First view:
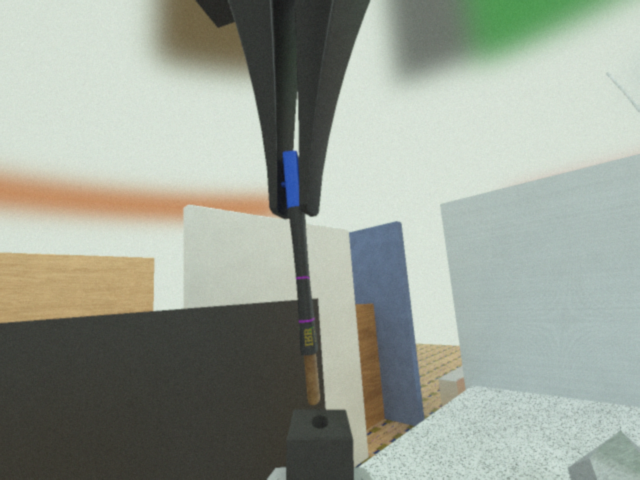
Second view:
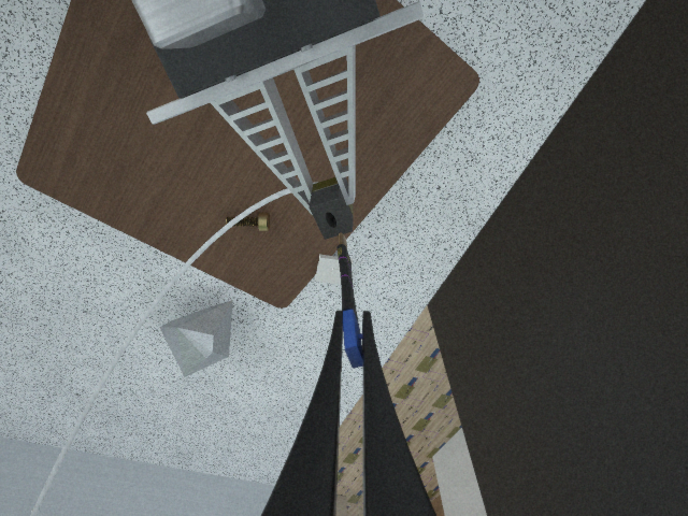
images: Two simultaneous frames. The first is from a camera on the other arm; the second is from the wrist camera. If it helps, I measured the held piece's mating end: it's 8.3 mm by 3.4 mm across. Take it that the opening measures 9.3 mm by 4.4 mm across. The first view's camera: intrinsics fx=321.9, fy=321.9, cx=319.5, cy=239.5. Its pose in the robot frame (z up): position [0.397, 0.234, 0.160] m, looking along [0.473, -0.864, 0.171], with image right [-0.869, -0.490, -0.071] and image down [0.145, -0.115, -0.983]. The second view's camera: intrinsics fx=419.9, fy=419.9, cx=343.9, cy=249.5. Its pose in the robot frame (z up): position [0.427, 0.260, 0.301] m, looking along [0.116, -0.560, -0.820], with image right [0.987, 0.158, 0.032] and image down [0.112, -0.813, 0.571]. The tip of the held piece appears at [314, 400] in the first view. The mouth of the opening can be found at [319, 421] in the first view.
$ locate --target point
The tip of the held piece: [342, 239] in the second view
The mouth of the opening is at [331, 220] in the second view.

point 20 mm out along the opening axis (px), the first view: [319, 339]
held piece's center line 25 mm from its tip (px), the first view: [306, 311]
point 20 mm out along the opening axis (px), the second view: [328, 245]
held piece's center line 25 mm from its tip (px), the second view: [345, 270]
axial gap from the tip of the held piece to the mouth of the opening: 1.8 mm
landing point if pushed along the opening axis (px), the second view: [342, 237]
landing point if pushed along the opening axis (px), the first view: [314, 407]
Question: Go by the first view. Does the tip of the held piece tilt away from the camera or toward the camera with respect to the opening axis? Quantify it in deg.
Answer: away, 1°
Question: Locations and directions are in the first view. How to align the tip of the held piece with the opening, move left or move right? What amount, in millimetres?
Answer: right, 1.6 mm
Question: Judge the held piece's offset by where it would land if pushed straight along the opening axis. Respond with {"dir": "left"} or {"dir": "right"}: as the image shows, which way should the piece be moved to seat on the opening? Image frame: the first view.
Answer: {"dir": "right"}
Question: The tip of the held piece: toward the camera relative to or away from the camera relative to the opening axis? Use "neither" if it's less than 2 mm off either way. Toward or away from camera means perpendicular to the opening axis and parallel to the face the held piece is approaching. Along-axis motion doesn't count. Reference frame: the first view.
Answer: away
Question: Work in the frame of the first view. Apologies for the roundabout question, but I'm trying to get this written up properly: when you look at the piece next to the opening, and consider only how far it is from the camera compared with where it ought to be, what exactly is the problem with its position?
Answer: It's too far from the camera
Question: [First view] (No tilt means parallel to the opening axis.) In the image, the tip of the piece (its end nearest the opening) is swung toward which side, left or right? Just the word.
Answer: right
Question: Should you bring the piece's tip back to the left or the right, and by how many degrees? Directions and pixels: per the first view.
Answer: The left, 6°
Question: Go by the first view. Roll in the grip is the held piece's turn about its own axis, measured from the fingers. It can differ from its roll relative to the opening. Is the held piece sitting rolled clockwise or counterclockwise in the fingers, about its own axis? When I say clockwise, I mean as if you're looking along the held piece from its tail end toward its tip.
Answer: counterclockwise
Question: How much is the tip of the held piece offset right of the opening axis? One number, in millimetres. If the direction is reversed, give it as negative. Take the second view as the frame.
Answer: 6.1
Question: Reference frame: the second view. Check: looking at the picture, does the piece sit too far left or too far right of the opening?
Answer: Too far right
